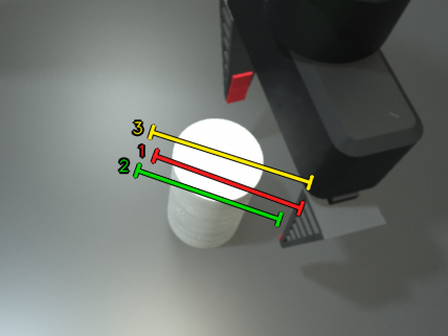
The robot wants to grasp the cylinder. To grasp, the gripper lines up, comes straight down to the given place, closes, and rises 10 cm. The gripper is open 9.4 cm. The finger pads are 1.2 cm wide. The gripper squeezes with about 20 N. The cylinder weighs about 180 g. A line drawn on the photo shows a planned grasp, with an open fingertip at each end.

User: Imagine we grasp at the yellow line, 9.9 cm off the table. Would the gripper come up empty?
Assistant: Yes.
